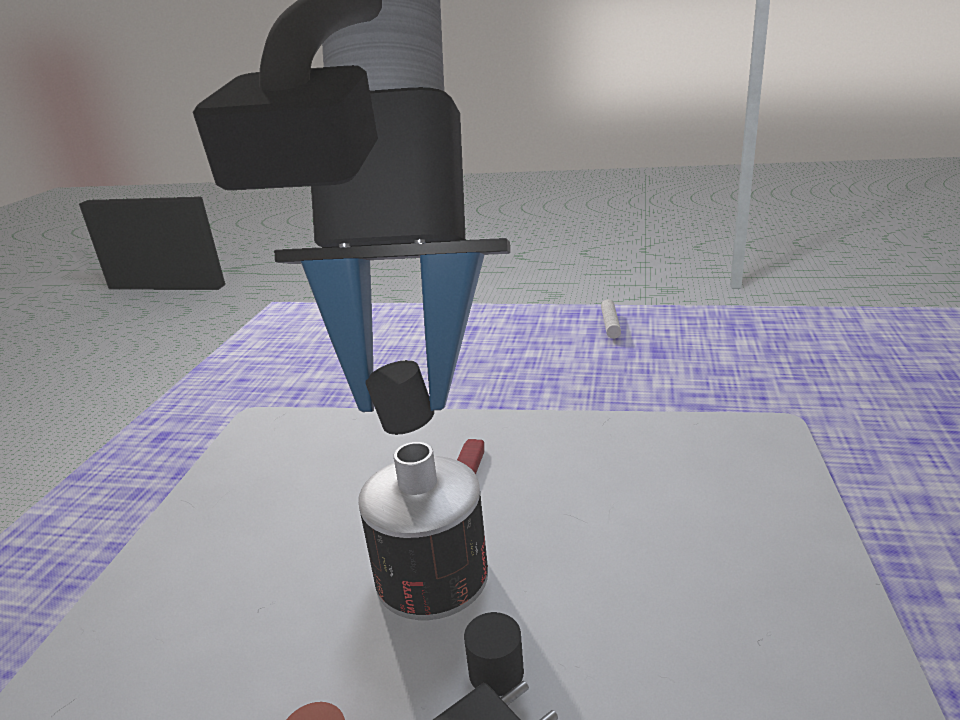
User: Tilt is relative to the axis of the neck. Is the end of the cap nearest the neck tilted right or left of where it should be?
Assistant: right
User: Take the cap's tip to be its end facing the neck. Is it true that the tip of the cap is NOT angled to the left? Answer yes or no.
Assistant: yes
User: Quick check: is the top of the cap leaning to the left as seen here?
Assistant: Yes.
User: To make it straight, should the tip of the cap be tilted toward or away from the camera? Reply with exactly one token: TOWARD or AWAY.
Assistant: AWAY
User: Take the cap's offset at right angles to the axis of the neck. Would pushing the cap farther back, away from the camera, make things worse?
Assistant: No
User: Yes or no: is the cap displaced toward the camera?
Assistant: Yes
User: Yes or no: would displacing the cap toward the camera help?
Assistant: No
